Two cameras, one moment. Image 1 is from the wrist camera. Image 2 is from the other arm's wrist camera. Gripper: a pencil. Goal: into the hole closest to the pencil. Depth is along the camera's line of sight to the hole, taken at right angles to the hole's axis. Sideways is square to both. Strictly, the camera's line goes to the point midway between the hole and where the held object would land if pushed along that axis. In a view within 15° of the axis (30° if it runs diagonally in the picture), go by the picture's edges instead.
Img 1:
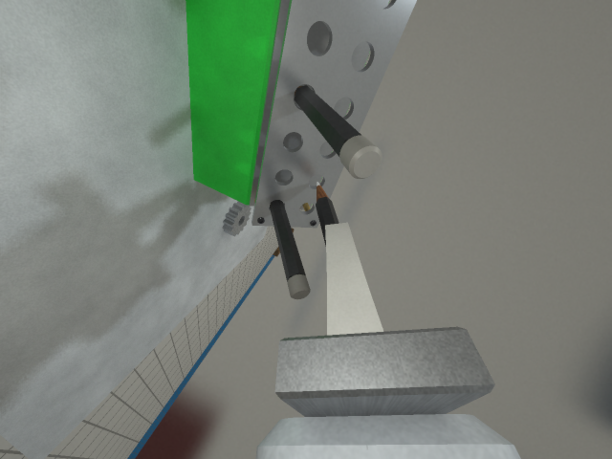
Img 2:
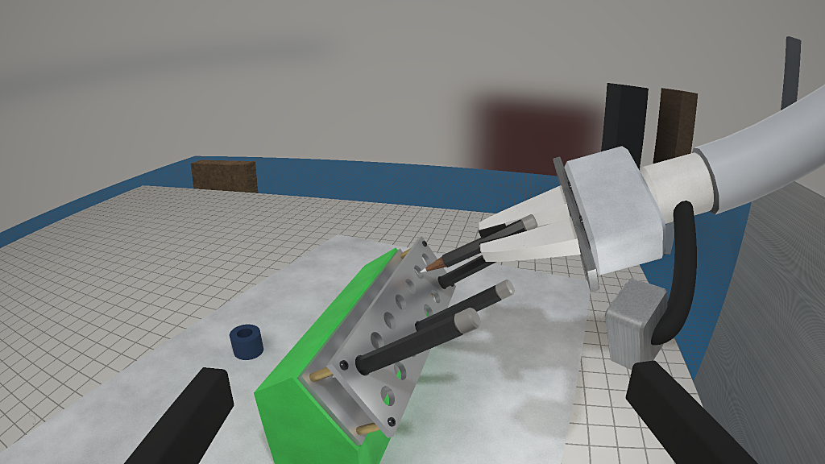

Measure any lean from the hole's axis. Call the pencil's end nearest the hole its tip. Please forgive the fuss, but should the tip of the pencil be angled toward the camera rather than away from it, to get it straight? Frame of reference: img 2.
No

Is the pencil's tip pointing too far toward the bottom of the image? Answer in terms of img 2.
No

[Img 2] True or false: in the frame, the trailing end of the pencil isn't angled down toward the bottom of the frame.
False
